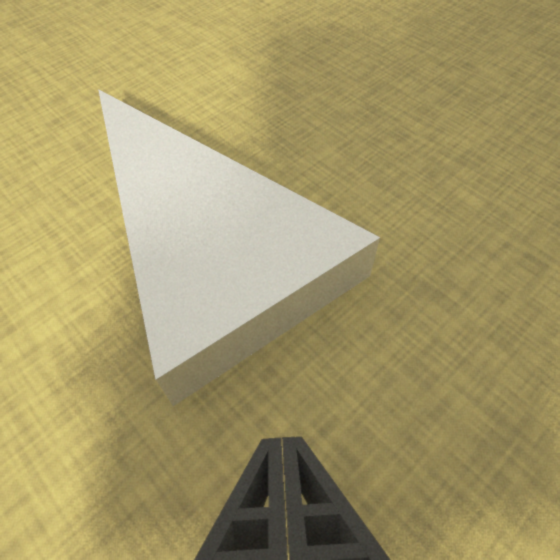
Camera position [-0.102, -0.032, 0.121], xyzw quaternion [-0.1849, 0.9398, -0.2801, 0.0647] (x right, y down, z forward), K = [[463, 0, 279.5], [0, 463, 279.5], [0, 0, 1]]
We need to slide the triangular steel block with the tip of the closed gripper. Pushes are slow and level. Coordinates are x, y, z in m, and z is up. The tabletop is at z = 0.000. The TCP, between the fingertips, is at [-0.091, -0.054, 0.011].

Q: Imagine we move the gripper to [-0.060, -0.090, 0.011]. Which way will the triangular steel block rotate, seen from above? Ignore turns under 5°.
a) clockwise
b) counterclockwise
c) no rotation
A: c

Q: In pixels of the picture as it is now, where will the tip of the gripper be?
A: [228, 288]

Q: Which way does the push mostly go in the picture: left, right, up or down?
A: up

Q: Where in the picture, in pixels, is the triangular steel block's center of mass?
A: [208, 234]

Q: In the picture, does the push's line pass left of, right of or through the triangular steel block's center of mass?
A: Through it
